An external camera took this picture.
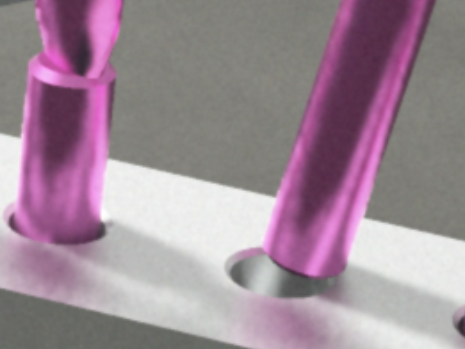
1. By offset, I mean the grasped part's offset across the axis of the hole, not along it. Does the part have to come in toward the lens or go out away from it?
in
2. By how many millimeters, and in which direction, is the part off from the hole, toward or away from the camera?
1.9 mm away from the camera
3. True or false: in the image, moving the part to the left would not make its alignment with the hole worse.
True
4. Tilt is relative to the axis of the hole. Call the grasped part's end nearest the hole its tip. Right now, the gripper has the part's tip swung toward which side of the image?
Left
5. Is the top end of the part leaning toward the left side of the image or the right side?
Right side
